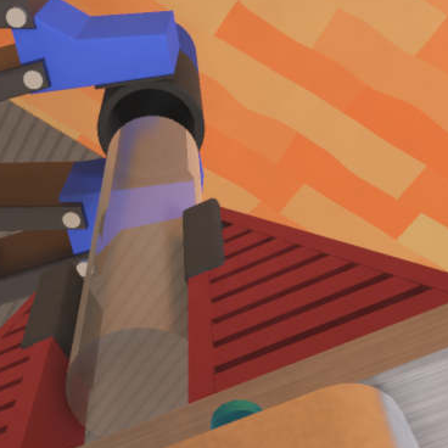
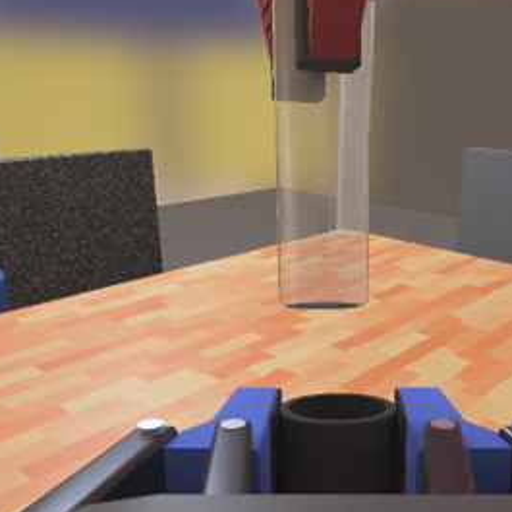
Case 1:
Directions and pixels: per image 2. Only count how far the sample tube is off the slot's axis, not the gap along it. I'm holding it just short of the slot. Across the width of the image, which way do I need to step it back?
To the right.
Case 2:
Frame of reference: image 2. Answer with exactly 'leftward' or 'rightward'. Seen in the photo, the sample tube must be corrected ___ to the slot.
rightward
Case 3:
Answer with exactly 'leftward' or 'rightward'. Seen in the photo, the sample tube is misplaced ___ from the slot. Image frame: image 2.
leftward
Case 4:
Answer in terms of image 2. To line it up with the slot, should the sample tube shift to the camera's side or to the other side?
the camera's side
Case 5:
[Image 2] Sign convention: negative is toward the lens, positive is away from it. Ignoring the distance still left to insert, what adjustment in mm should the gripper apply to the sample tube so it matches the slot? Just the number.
-2
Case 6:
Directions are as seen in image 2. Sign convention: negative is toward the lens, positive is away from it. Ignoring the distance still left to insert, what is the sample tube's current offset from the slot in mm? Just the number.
2
